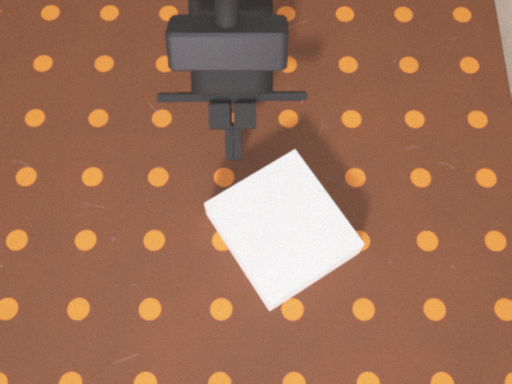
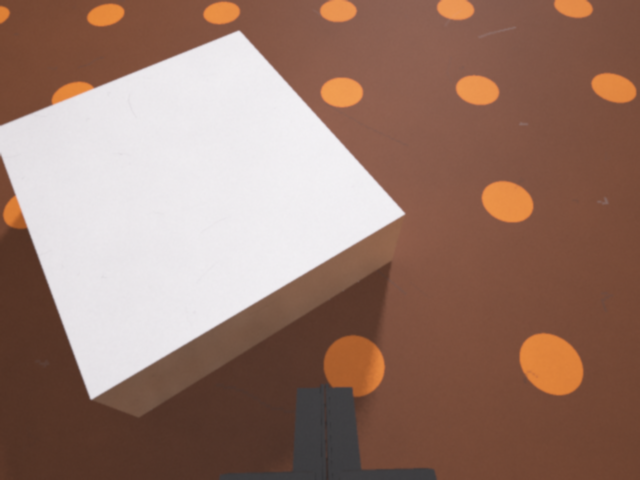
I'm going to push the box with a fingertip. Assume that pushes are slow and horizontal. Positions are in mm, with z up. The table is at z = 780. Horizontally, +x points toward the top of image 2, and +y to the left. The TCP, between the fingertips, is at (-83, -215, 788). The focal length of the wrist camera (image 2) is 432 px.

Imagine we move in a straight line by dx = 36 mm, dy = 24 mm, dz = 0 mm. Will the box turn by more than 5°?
No

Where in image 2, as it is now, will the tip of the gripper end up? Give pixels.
(233, 265)

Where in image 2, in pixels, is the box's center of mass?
(196, 196)

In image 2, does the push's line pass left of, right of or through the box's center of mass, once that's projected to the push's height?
Through it

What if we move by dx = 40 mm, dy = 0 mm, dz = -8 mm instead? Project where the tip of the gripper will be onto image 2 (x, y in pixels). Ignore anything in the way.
(324, 264)

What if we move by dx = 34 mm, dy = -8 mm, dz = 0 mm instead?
(356, 270)

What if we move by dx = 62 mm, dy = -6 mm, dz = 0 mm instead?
(346, 183)
